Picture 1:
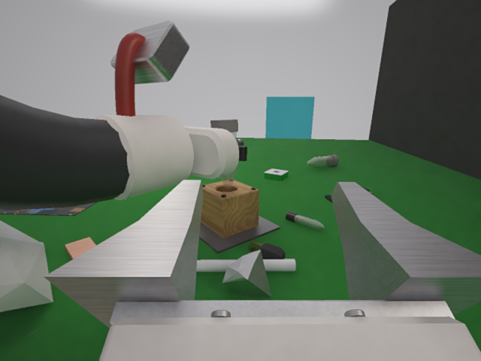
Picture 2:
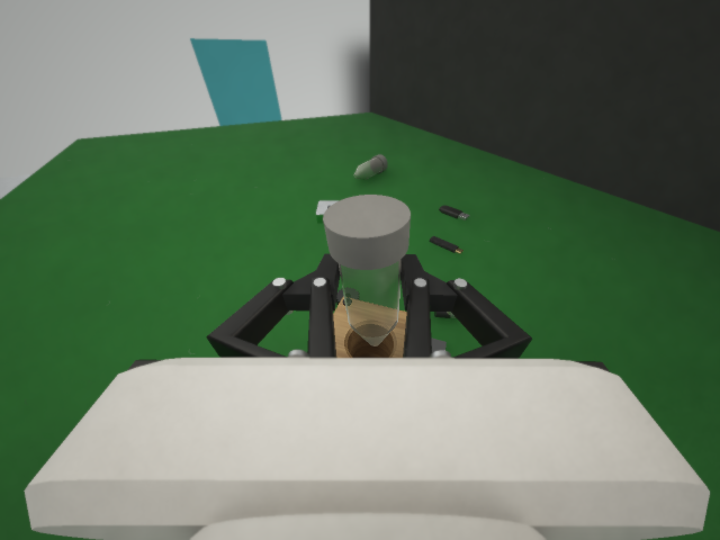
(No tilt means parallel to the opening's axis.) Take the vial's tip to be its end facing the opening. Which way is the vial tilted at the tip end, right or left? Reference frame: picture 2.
Right
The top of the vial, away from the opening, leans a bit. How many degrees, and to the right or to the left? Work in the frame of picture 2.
3° to the left
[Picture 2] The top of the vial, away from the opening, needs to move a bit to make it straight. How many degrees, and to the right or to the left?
3° to the right
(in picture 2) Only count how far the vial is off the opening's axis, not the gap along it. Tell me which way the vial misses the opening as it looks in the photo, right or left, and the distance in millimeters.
Right, 2.5 millimeters
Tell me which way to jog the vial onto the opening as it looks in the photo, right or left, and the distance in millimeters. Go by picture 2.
Left, 2.5 millimeters
